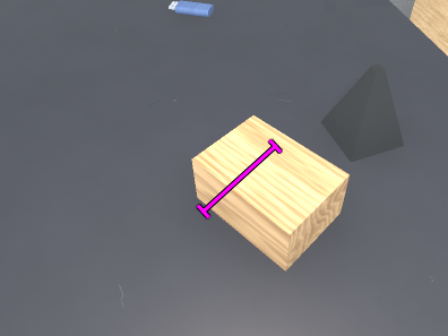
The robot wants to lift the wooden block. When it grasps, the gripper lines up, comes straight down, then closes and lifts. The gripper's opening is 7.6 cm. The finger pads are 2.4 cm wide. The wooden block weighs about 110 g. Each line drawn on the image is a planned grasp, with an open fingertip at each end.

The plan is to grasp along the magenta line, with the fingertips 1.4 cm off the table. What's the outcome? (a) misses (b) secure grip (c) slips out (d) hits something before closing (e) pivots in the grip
b
